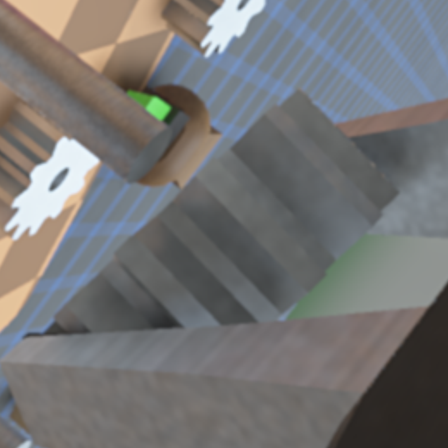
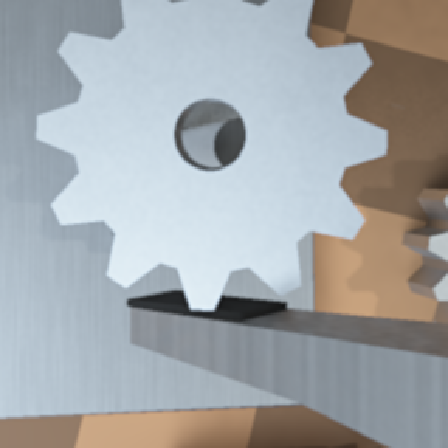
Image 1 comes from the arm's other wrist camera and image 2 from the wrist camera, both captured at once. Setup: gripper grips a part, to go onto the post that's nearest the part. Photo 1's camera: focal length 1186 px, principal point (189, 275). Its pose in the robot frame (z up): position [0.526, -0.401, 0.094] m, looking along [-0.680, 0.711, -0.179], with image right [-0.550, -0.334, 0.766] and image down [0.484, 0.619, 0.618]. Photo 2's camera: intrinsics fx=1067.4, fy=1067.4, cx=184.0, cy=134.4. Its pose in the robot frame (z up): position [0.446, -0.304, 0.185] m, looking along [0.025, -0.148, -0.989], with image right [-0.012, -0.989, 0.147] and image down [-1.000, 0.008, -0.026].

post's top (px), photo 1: (149, 156)
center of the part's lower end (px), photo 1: (166, 219)
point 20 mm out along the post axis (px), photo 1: (319, 290)
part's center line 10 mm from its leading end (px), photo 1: (240, 296)
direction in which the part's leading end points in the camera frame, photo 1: [-0.69, -0.72, 0.01]
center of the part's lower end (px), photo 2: (214, 134)
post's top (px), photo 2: (241, 145)
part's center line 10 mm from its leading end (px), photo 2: (211, 134)
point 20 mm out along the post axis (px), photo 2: (282, 142)
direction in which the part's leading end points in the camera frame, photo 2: [0.06, 0.00, 1.00]
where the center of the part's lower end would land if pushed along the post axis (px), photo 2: (207, 135)
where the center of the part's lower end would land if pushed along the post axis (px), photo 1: (129, 190)
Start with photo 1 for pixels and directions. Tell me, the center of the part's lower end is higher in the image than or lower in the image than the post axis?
lower
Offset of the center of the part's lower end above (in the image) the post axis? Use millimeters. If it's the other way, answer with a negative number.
-3.6
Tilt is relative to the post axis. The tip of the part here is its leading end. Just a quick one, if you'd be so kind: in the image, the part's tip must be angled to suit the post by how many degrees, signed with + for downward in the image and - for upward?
+8°
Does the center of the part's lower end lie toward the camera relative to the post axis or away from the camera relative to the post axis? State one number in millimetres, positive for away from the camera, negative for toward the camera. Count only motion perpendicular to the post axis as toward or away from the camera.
1.9
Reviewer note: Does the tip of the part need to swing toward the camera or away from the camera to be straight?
The tip needs to swing 9° away from the camera.
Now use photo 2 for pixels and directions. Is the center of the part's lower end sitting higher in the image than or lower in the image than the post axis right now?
higher
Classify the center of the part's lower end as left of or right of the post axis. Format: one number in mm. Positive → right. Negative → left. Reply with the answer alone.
-3.9
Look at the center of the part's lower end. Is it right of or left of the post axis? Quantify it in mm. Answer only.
left, 3.9 mm
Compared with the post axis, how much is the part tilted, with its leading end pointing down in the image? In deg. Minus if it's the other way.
-2
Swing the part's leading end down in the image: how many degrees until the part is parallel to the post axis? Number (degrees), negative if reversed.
2
